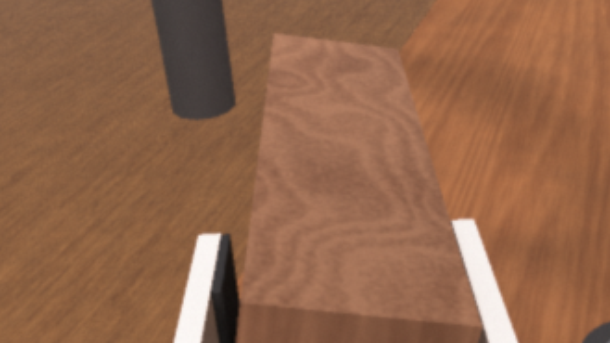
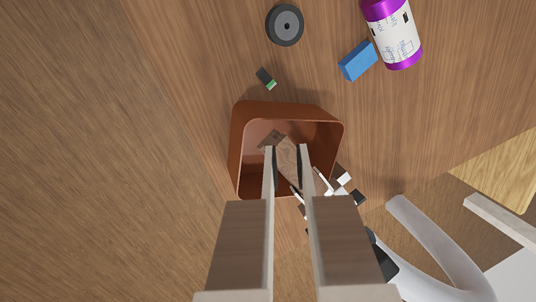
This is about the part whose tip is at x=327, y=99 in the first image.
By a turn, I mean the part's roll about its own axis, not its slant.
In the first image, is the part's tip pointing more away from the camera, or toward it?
away

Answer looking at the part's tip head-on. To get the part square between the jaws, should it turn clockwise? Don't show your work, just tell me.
yes

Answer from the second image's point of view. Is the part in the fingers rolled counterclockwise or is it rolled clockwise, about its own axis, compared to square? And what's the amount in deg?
counterclockwise, 11°

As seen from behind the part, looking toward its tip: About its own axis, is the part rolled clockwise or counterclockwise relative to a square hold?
clockwise
